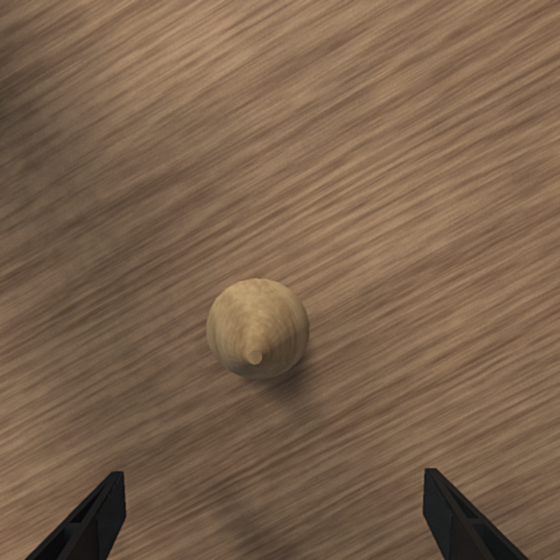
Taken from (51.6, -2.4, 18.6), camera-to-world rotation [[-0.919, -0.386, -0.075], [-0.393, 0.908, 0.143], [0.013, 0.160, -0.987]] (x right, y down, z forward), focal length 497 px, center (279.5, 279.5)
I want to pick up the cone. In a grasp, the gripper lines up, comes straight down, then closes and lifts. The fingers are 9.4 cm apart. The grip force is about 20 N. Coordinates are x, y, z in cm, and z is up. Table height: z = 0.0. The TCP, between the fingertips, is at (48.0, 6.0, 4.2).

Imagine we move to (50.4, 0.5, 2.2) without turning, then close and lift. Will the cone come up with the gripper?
No

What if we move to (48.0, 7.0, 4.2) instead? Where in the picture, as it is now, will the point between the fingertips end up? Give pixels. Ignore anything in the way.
(263, 517)
